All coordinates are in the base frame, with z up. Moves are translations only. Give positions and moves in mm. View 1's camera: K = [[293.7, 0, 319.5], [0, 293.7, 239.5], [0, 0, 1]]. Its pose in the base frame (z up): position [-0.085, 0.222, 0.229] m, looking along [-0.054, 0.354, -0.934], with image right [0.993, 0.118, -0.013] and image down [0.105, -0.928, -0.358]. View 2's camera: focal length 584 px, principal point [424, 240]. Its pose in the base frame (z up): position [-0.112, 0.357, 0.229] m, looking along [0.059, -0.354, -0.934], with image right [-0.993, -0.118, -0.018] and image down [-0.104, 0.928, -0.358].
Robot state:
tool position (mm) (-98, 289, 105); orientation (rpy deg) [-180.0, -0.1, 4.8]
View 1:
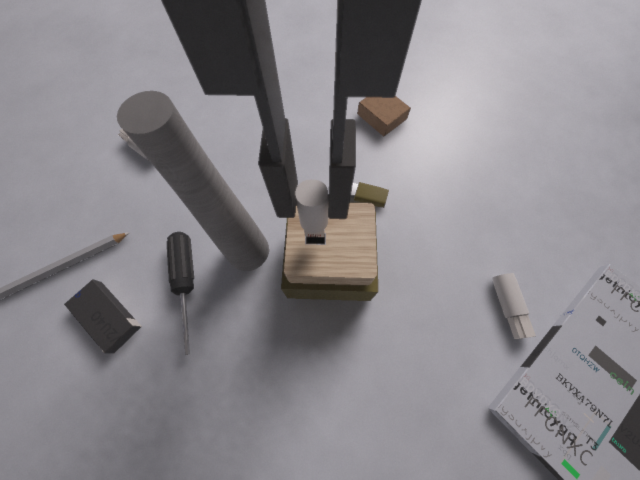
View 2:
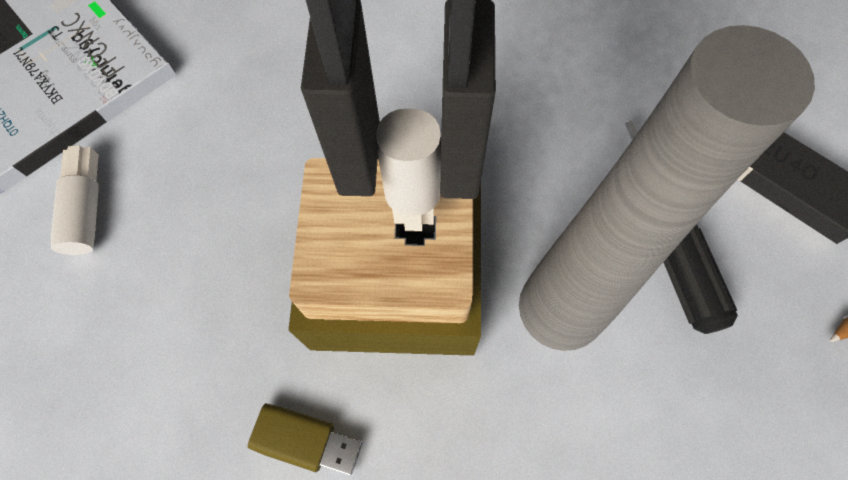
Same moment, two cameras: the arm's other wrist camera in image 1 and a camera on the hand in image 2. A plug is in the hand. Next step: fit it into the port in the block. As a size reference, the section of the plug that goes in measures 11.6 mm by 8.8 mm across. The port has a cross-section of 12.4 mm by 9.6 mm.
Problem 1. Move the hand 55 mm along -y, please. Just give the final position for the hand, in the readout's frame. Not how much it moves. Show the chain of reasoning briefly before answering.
Now at (-98, 289, 105)
Move by (0, -55, 0)
x: -98 + 0 = -98
y: 289 - 55 = 234
z: 105 + 0 = 105
Final answer: (-98, 234, 105)
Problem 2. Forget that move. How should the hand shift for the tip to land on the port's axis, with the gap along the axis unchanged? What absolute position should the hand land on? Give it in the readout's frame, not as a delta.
(-98, 289, 105)
